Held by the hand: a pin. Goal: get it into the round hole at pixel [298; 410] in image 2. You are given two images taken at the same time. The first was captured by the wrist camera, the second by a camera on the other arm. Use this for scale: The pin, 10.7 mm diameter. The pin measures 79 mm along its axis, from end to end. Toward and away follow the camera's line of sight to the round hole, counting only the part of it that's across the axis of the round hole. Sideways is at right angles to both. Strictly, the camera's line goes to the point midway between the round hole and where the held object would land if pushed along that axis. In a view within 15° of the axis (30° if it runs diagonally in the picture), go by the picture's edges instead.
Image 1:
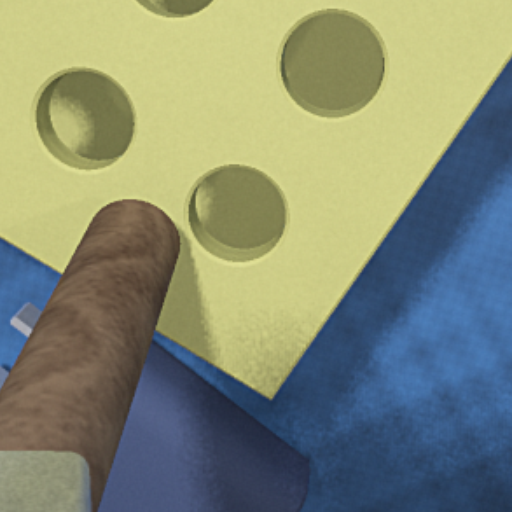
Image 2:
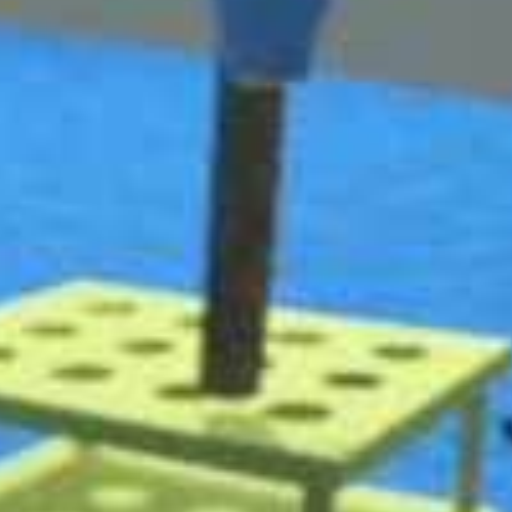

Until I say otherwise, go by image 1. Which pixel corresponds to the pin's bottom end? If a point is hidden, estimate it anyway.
(133, 241)

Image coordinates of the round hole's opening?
(236, 216)

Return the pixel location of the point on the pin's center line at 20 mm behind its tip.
(94, 334)

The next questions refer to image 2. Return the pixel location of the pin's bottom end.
(229, 387)

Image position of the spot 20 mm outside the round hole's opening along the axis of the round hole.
(303, 288)

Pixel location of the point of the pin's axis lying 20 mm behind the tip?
(238, 269)

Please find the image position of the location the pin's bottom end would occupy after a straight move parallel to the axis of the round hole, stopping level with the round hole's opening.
(228, 414)

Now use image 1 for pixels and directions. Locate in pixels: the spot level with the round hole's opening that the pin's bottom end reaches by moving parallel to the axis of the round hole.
(142, 230)

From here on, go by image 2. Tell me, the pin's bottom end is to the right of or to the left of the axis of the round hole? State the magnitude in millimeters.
11 mm left

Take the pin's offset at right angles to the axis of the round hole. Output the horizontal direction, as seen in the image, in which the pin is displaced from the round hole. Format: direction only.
left

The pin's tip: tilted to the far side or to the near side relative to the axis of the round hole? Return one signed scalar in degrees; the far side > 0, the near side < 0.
8

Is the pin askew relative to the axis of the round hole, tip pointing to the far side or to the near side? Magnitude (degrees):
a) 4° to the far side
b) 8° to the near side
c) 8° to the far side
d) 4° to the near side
c

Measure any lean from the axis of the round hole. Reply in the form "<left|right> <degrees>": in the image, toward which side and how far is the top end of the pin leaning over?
right 3

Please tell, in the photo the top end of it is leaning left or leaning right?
right
